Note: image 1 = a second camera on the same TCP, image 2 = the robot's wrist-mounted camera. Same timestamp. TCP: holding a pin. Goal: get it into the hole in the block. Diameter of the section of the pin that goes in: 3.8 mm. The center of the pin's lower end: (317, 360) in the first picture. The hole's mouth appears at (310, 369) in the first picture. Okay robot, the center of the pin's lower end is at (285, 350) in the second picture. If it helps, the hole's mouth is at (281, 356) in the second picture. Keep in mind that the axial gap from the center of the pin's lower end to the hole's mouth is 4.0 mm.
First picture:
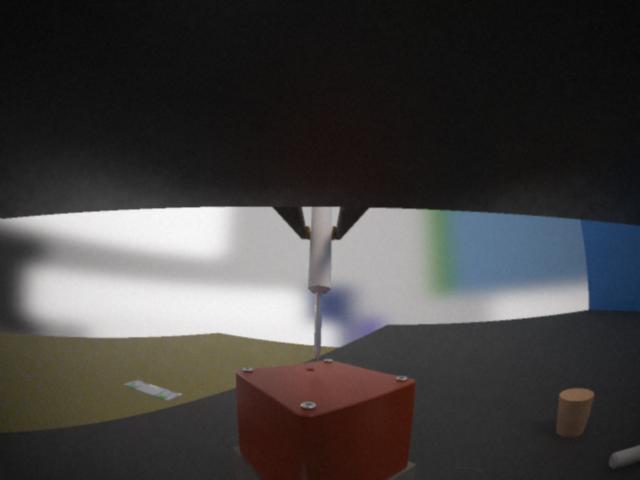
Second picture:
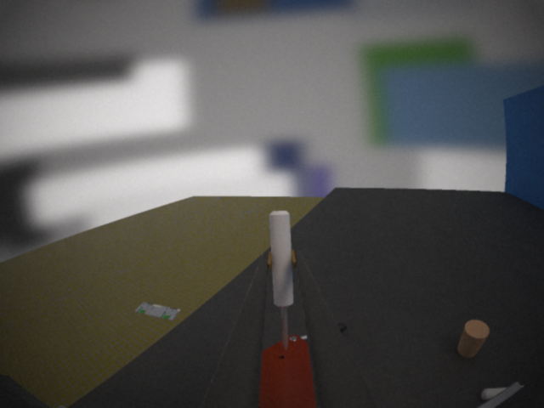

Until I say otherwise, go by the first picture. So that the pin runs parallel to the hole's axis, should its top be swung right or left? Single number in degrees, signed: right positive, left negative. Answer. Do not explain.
-1
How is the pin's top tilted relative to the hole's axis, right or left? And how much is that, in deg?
right, 1°
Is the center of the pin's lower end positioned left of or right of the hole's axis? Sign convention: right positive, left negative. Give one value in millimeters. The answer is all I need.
3.3
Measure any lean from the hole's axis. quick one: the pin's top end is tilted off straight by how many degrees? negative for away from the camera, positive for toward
-13°
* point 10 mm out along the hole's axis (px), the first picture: (310, 350)
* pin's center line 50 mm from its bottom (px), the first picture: (319, 268)
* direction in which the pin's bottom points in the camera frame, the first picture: [-0.03, 0.91, -0.42]
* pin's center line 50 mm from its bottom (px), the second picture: (282, 286)
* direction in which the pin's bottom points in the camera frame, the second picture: [0.05, 1.00, -0.01]
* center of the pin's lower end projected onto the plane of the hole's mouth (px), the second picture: (286, 353)
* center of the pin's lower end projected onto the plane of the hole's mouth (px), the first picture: (316, 368)
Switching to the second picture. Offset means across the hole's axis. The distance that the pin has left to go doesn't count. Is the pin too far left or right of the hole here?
right
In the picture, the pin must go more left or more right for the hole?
More left
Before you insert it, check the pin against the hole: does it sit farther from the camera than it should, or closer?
Farther
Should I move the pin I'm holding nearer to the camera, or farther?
I should move it nearer.
